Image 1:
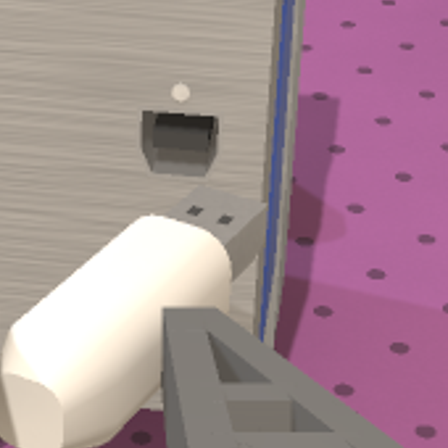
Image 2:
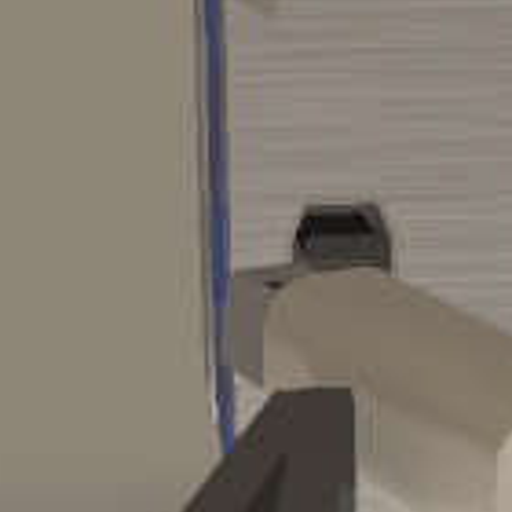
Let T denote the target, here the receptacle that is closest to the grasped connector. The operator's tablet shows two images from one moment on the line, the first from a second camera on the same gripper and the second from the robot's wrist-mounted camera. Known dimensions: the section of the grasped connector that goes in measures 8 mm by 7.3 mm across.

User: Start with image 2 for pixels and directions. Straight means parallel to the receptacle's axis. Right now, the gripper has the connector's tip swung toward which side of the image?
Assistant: Left
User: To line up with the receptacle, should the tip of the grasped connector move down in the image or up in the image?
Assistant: up
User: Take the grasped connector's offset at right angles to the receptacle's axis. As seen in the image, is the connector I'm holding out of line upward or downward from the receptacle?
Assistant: downward
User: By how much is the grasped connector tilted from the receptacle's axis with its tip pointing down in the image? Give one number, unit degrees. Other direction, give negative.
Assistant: -3
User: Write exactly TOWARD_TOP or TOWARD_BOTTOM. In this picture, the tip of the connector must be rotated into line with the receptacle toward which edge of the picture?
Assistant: TOWARD_BOTTOM
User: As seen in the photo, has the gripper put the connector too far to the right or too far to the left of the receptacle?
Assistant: It has put it too far to the left.
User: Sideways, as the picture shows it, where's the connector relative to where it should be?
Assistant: Too far left
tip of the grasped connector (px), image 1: (232, 223)
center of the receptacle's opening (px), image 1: (179, 144)
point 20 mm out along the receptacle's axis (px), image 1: (155, 236)
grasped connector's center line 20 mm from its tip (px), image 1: (141, 308)
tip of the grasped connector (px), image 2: (266, 310)
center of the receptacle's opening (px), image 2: (342, 249)
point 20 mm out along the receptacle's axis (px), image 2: (369, 298)
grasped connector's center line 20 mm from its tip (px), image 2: (385, 380)
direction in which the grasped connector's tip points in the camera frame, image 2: [-0.51, -0.32, 0.80]
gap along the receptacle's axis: 17.8 mm
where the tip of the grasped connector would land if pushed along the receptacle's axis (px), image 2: (253, 265)
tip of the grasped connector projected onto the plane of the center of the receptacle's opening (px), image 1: (248, 142)
